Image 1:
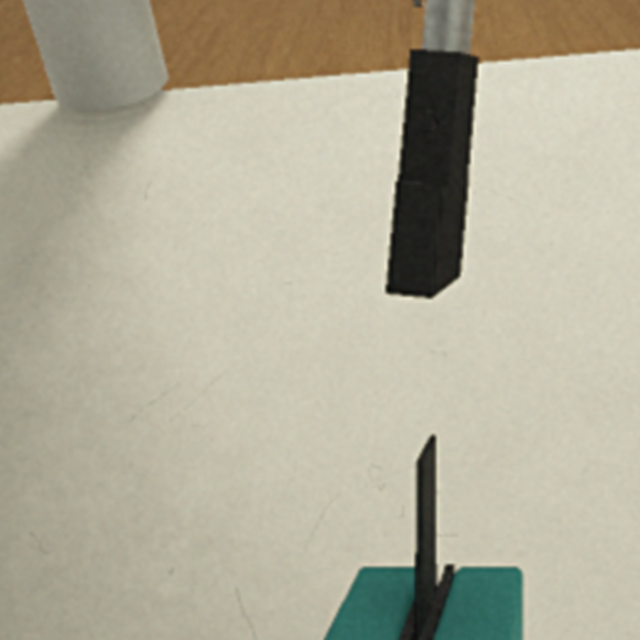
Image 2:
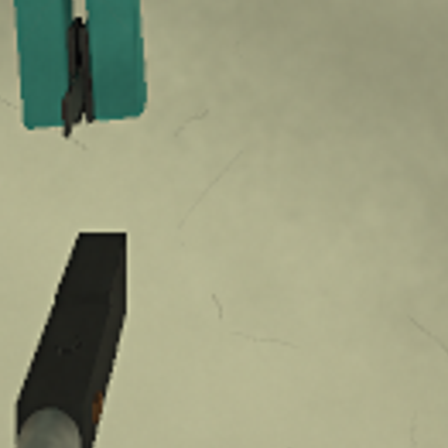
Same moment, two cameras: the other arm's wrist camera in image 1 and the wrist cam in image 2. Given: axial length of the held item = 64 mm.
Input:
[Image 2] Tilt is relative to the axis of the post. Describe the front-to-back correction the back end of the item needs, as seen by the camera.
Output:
Leaning toward the camera
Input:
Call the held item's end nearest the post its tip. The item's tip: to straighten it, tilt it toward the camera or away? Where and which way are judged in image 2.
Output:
Away, by 4°.
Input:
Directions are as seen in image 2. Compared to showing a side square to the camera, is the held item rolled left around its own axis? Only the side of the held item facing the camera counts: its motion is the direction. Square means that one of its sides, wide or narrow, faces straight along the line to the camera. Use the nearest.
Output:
Yes
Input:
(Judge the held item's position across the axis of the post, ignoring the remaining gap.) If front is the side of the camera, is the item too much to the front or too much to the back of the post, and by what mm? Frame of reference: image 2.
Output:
Too much to the back, 14.0 mm.
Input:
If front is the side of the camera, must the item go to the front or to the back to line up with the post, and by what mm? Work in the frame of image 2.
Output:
To the front, 14.0 mm.
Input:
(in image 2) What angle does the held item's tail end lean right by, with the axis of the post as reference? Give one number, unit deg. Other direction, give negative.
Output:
-3
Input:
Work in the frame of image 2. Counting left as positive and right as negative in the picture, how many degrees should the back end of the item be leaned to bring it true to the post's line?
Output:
-3°
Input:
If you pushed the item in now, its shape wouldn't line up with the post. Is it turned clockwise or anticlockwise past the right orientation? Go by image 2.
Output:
It's turned clockwise past it.
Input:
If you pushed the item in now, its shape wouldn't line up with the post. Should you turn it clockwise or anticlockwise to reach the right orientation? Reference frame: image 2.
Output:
Turn it anticlockwise.
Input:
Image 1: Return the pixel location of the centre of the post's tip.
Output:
[426, 446]
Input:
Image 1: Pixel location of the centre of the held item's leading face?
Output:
[424, 286]
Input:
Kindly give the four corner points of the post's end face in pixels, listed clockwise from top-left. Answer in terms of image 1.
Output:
[429, 433], [437, 433], [423, 461], [414, 461]
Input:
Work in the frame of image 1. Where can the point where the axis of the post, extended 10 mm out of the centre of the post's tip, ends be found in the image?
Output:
[427, 353]
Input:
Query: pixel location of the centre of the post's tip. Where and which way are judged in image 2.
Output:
[65, 119]
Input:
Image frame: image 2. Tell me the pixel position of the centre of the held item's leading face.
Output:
[102, 272]
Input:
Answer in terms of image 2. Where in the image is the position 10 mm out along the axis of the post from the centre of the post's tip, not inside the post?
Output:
[54, 144]
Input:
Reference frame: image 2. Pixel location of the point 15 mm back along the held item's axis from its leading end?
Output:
[80, 343]
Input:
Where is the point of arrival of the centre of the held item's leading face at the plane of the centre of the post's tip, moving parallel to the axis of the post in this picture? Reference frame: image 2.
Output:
[111, 232]
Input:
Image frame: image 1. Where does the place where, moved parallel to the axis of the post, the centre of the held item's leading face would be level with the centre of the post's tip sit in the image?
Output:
[424, 375]
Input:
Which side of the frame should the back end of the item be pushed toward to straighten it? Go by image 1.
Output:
Left
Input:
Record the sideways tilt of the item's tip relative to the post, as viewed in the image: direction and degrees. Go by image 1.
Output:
Left, 5°
